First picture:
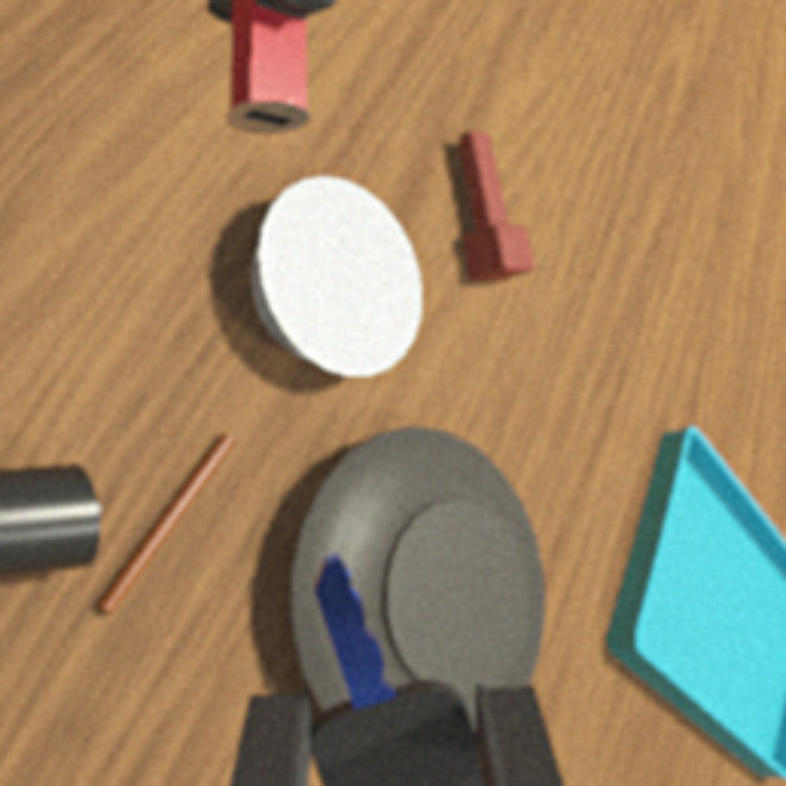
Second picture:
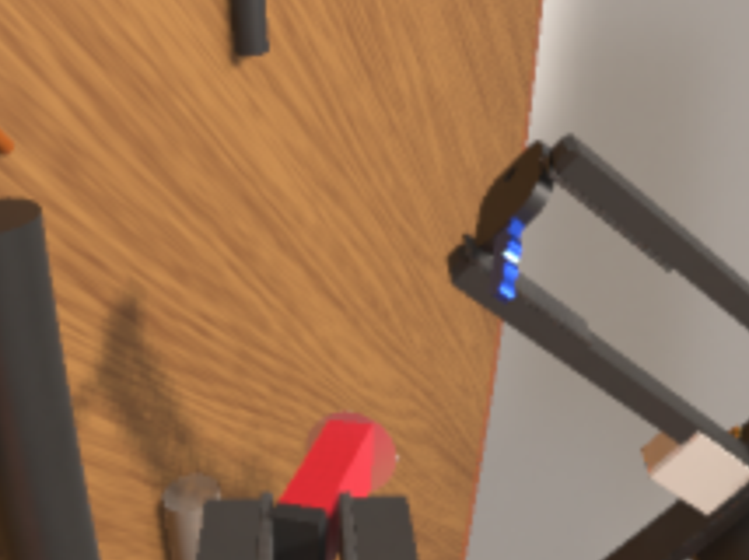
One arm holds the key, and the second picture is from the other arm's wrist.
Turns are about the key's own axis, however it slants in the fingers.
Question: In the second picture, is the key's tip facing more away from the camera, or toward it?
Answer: toward
